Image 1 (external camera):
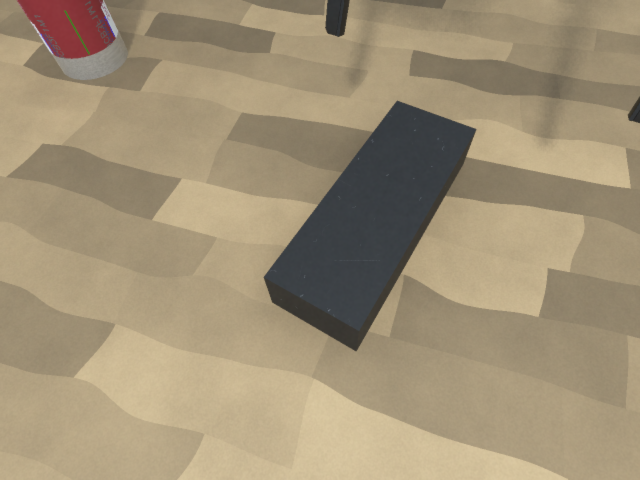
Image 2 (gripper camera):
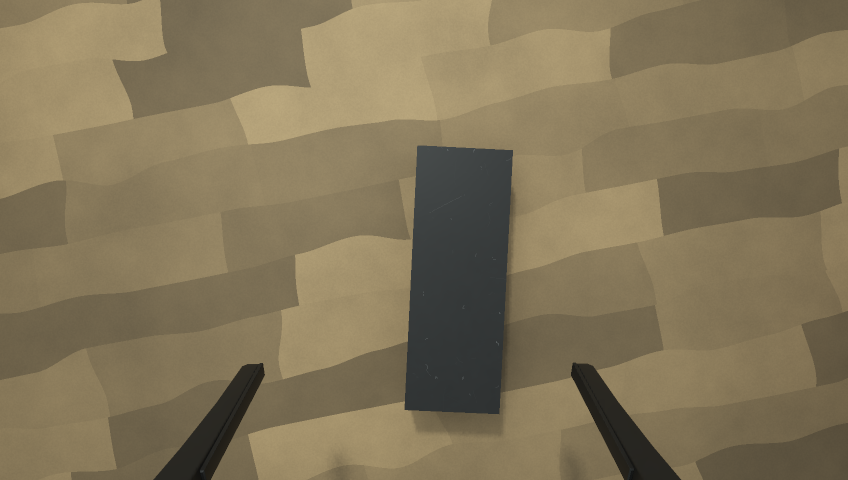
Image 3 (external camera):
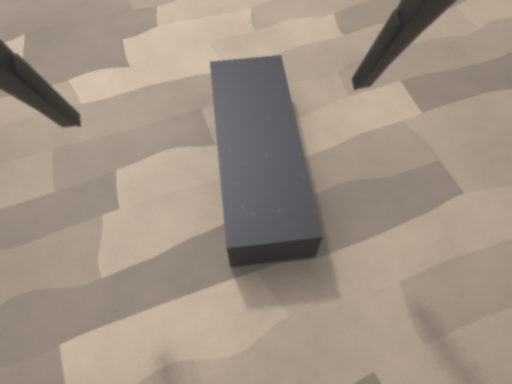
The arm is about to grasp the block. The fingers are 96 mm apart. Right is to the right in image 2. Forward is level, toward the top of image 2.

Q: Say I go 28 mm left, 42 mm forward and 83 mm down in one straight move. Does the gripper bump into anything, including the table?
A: Yes.
